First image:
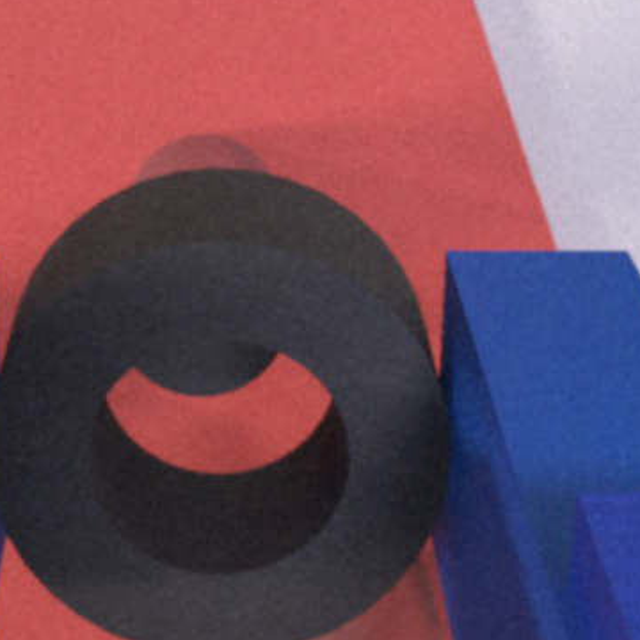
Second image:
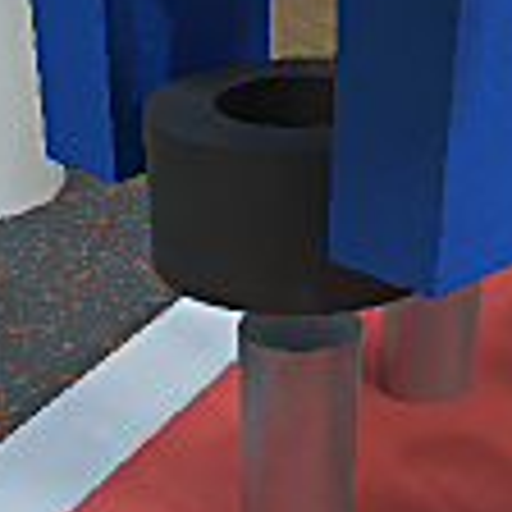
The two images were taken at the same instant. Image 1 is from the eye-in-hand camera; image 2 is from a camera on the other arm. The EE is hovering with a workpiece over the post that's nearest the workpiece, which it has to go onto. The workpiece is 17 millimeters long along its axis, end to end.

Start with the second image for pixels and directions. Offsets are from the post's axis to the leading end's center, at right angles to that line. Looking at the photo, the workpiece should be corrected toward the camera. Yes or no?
Yes
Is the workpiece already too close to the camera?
No
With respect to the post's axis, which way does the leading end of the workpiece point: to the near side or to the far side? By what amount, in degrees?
0°
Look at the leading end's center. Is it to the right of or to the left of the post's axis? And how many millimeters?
0 mm
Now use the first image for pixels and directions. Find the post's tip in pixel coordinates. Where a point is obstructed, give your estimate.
(201, 318)
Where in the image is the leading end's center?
(219, 367)
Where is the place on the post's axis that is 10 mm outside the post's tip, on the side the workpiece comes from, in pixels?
(200, 367)
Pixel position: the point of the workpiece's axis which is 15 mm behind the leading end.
(218, 451)
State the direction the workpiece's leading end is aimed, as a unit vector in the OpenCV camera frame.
[0.00, -0.43, 0.90]
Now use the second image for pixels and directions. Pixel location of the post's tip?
(300, 324)
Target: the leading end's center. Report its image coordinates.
(300, 255)
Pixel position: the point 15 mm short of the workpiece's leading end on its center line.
(302, 114)
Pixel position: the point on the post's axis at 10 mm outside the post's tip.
(302, 237)
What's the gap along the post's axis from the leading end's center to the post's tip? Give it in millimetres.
7 mm
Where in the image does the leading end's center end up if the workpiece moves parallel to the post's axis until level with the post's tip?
(299, 317)
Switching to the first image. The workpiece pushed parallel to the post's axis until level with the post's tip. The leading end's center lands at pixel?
(219, 332)
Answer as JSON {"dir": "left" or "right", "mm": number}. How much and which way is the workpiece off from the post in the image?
{"dir": "right", "mm": 1}
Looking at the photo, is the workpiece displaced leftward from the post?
No
